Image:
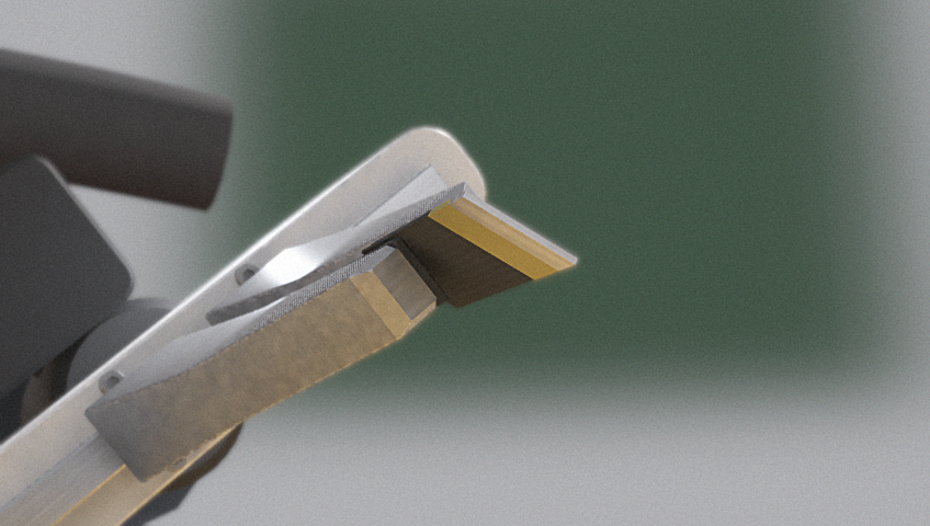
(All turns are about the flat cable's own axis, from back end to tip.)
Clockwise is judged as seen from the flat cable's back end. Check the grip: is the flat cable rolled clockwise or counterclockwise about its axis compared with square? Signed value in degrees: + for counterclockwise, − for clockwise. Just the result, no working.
-23.0
